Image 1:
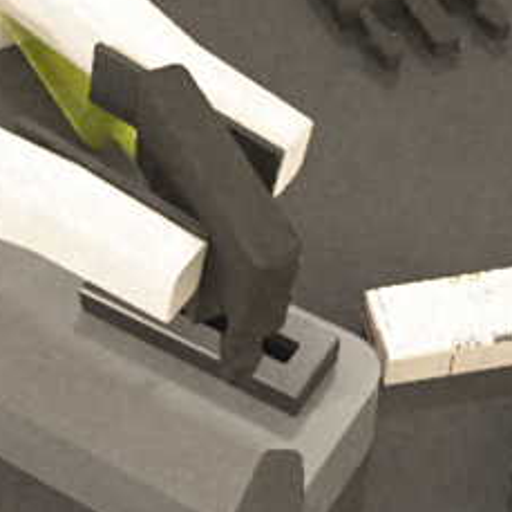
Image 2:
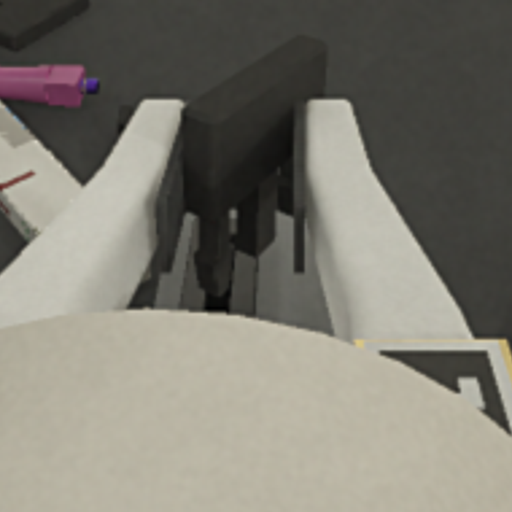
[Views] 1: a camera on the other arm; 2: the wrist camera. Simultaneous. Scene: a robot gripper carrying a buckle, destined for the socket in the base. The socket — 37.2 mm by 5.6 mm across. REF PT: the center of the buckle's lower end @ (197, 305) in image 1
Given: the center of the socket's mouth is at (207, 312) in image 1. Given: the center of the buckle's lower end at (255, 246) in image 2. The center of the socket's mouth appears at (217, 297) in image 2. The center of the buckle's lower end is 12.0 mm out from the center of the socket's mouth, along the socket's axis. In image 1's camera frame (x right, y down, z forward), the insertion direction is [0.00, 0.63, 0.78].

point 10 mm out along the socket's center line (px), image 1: (205, 276)
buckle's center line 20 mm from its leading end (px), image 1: (207, 237)
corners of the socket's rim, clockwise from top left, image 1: (132, 262), (302, 344), (286, 365), (115, 281)
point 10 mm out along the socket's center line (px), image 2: (216, 264)
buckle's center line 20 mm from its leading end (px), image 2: (258, 163)
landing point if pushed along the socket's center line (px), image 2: (254, 286)
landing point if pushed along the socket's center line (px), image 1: (199, 347)
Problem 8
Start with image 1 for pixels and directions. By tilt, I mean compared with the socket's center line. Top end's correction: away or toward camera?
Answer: away
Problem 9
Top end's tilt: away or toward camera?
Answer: toward
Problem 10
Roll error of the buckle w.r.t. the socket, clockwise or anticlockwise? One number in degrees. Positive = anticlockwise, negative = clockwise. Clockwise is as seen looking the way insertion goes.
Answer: -30
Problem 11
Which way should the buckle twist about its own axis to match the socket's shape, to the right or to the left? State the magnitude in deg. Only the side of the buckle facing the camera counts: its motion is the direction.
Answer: 30 degrees right
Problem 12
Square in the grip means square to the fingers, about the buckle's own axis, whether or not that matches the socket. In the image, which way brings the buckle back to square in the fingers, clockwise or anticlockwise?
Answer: anticlockwise
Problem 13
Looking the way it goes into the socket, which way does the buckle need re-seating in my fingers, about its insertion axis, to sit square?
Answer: Counterclockwise
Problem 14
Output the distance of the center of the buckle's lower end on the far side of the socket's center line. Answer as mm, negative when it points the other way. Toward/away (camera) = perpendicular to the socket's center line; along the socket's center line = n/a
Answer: -8
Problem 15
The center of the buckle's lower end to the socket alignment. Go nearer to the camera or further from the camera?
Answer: further
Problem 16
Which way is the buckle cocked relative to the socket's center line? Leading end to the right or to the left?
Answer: left
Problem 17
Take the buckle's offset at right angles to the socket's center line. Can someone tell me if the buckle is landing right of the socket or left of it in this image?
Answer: It's landing left of it.
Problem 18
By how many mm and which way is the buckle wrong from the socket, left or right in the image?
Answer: 2 mm left
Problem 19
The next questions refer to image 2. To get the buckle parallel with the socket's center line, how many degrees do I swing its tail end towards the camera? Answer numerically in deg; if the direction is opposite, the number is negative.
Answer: 9
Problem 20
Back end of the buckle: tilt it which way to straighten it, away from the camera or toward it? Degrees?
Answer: Toward the camera, 9°
